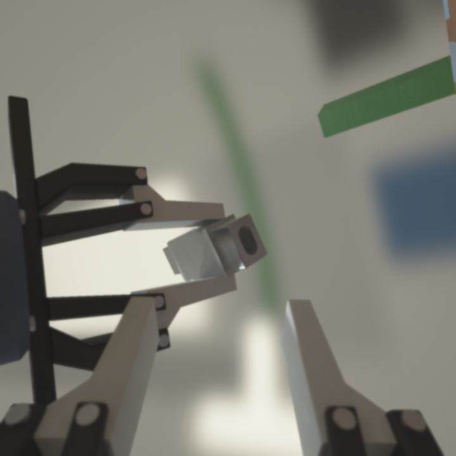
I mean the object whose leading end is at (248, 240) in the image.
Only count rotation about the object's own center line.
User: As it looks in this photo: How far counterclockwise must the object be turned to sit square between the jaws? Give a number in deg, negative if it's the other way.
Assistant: -19
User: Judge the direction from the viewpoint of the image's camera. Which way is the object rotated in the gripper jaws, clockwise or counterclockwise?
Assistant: Counterclockwise
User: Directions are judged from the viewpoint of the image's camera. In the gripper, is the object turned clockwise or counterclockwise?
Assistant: Counterclockwise
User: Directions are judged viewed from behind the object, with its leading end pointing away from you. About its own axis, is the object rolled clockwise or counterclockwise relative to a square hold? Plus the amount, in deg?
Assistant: Clockwise, 19 degrees
